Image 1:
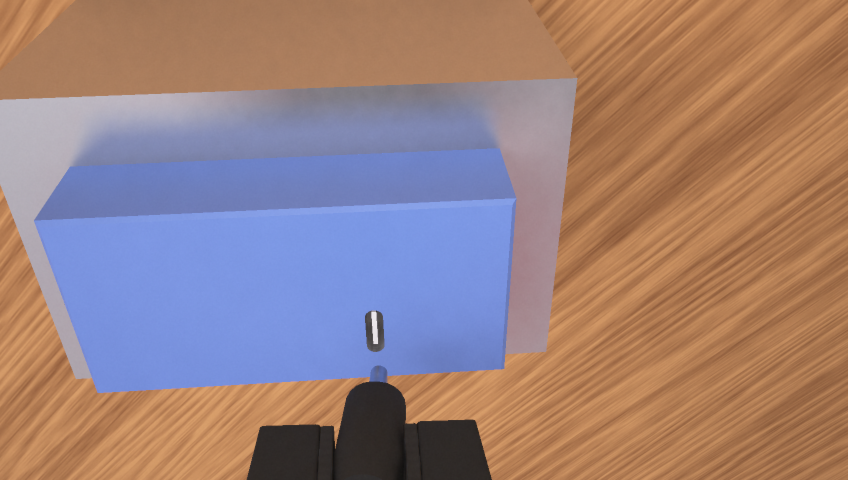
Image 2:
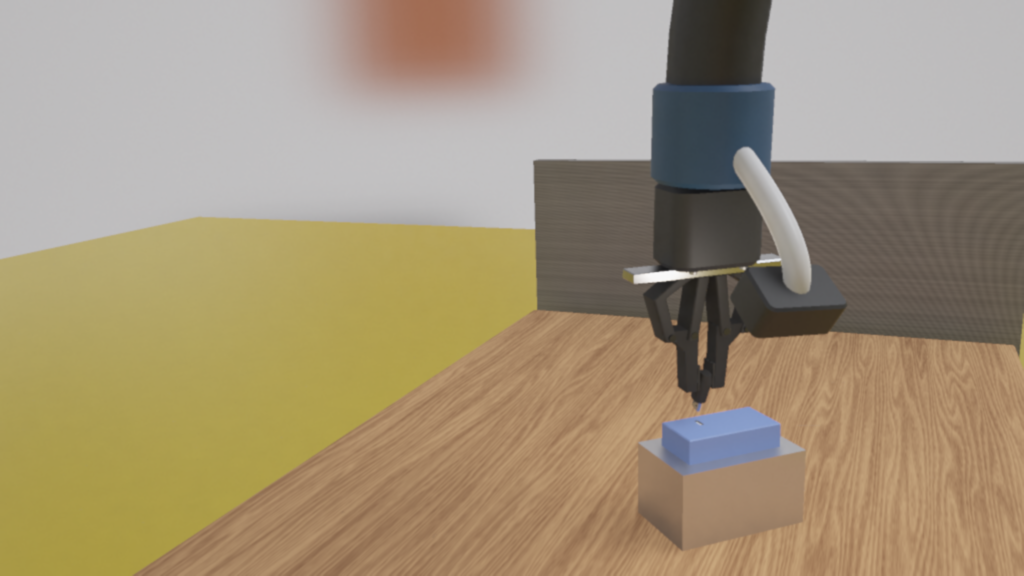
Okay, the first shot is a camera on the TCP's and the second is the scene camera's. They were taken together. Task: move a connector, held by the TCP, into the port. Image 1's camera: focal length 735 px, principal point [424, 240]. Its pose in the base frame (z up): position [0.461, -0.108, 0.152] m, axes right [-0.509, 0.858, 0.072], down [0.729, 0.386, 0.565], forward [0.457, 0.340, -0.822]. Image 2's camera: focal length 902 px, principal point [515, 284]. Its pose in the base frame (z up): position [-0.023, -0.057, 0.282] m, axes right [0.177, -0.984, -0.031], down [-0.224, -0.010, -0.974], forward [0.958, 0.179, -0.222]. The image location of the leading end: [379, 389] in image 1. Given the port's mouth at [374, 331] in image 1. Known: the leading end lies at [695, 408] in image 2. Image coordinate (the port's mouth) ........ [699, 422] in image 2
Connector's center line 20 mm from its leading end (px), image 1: [368, 468]
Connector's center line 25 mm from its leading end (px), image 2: [705, 375]
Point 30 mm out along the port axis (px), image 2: [699, 377]
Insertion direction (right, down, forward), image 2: [0.03, 0.97, 0.22]
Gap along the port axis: 9 mm
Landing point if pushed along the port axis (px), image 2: [695, 420]
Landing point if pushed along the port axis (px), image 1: [377, 350]
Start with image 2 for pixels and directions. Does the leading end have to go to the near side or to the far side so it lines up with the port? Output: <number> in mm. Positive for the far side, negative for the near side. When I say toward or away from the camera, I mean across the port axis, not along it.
-3
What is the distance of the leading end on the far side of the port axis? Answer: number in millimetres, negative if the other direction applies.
3
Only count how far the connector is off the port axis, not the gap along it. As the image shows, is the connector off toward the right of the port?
No
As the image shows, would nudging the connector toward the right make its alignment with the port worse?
No
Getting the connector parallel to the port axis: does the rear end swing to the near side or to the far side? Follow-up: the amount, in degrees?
Far side, 13 deg
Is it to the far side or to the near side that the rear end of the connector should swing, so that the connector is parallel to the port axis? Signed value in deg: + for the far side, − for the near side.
13
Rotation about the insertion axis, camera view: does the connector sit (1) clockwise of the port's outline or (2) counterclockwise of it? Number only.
1
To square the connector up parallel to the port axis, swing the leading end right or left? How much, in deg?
Right, 13 deg
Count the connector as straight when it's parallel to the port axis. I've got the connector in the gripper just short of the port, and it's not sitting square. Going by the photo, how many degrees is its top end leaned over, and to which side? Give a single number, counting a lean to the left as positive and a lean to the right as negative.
-13°
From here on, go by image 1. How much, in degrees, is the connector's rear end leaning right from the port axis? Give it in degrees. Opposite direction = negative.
-5
